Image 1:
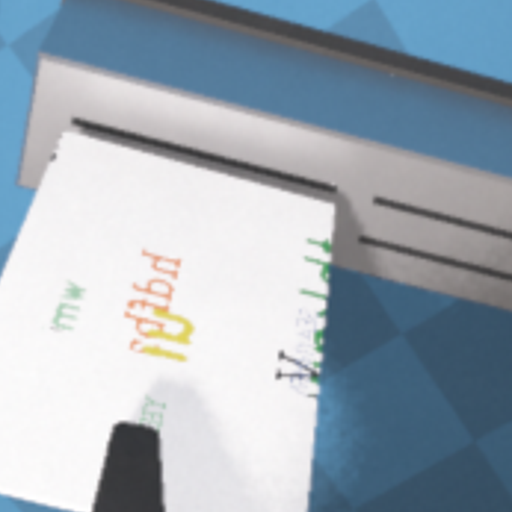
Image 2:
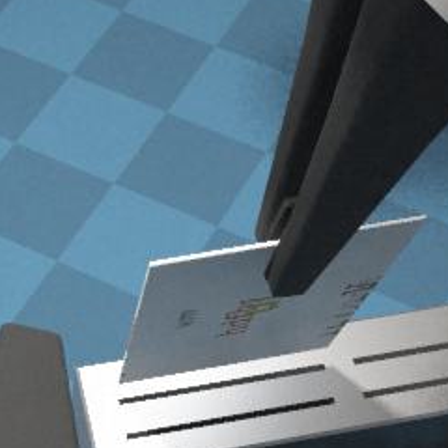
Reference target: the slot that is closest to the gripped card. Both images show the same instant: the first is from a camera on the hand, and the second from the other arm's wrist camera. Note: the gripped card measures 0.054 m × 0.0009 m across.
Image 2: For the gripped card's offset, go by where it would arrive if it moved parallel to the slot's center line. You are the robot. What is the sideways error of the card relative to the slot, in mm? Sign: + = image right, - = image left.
-1 mm
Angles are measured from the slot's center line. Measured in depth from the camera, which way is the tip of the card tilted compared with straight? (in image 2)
Away from the camera
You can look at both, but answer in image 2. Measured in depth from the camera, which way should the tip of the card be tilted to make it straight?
Toward the camera
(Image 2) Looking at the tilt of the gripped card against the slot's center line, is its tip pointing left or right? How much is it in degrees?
3 degrees left
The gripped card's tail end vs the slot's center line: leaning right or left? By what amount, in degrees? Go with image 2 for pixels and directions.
3 degrees right
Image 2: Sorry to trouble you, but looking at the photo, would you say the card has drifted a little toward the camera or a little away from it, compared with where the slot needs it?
away
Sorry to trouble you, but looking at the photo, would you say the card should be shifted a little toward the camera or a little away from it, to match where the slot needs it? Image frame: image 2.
toward
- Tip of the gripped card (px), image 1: (200, 169)
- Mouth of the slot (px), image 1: (205, 155)
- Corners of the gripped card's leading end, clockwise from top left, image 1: (70, 131), (327, 202), (326, 206), (70, 135)
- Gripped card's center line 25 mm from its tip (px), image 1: (180, 248)
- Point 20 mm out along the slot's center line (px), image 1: (197, 203)
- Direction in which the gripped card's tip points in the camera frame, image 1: [0.11, -0.67, 0.74]
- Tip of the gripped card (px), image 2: (223, 364)
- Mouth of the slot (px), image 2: (222, 384)
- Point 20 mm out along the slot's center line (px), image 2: (234, 352)
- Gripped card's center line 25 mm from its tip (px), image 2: (239, 335)
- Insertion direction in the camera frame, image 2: [-0.06, 0.36, 0.93]
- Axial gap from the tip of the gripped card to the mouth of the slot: 9 mm
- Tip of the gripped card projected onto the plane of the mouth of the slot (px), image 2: (218, 379)
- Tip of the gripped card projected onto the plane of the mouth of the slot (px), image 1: (204, 147)
